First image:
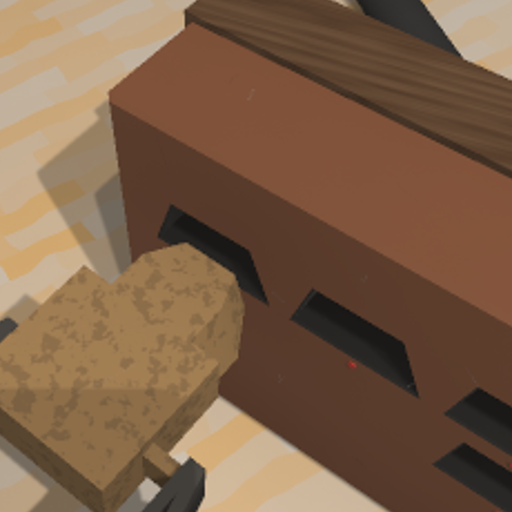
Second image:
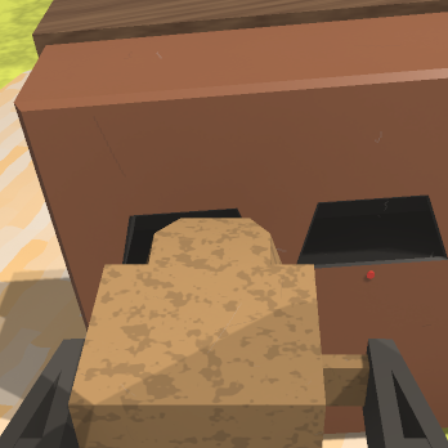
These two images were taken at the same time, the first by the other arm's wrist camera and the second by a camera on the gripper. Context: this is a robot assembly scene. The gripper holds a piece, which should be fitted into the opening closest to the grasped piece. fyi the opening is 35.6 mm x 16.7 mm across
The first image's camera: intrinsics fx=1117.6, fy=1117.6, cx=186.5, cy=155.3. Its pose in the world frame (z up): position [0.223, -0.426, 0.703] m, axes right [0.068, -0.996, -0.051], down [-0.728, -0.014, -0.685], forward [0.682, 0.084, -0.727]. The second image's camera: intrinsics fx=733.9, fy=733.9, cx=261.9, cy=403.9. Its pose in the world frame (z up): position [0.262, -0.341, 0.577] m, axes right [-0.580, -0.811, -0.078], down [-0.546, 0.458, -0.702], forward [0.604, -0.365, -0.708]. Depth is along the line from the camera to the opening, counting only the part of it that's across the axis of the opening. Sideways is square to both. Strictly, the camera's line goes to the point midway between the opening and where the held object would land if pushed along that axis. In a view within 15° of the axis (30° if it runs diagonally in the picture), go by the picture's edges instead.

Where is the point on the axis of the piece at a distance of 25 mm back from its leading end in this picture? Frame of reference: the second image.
(210, 307)

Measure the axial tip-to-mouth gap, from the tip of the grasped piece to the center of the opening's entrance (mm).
9.8

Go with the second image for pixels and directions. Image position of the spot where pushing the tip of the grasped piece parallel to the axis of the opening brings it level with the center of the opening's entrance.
(218, 214)

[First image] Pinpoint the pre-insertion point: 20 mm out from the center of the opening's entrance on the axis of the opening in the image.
(159, 300)

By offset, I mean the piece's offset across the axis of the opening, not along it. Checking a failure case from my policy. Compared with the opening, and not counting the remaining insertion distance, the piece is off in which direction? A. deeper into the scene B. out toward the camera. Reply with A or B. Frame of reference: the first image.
B

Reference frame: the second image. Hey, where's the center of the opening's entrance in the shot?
(188, 245)

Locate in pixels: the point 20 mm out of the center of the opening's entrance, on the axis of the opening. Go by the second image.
(182, 296)

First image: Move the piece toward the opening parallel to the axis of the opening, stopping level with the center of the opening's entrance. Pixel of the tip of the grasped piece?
(234, 245)

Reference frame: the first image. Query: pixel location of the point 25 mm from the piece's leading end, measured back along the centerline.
(141, 340)

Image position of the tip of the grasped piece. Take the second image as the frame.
(216, 237)

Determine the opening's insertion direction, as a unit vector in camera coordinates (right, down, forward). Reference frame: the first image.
[0.63, -0.58, 0.51]

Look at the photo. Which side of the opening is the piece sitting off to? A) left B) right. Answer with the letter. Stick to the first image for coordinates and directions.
B

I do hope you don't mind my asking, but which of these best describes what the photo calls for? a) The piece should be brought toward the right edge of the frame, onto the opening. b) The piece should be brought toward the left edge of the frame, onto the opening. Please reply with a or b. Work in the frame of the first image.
b

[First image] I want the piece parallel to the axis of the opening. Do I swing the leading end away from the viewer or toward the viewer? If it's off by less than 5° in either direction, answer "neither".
neither

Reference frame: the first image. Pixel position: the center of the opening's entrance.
(210, 249)

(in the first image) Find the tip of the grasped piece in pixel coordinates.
(209, 270)

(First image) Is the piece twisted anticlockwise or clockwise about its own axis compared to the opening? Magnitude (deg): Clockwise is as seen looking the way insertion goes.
4° clockwise

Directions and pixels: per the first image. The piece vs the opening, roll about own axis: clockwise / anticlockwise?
clockwise

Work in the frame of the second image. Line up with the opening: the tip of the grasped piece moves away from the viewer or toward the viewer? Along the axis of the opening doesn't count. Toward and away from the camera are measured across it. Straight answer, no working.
away
